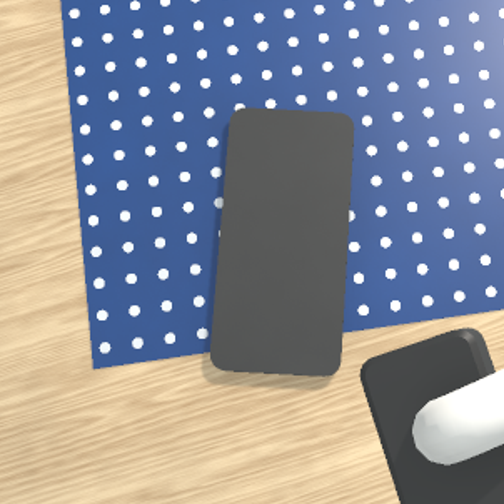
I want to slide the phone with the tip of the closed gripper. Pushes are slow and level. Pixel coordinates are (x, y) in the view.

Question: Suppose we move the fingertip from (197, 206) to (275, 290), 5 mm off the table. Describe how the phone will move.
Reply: It slides, and turns counterclockwise by about 25° (seen from above).
